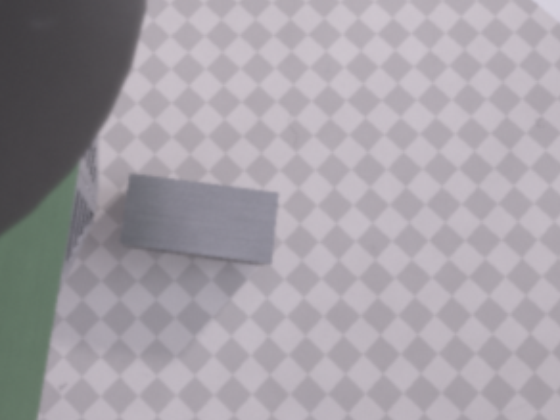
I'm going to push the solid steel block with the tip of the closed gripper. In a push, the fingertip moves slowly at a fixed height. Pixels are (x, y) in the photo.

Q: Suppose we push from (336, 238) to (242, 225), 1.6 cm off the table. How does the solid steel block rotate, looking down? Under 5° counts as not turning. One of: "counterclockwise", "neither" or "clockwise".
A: neither

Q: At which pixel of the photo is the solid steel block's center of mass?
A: (197, 221)

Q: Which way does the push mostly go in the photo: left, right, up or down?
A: left
